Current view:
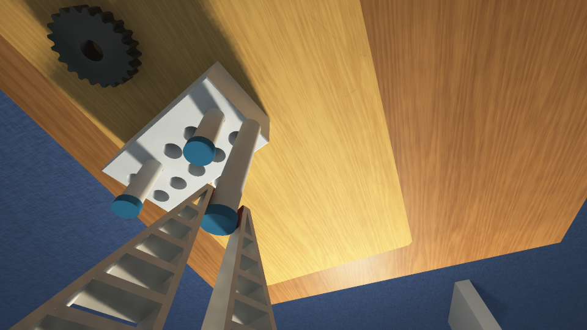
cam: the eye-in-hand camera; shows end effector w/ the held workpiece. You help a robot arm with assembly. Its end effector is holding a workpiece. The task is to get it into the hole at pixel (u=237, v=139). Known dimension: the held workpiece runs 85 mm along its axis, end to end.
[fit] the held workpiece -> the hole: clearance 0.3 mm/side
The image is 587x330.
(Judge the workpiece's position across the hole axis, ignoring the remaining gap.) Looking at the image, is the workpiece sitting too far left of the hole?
No

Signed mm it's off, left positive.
-8 mm

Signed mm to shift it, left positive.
8 mm

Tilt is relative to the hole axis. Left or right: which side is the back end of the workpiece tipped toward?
Left

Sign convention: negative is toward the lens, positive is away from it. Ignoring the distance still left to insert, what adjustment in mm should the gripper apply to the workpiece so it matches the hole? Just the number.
15

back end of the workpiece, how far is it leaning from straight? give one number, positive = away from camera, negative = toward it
+6°
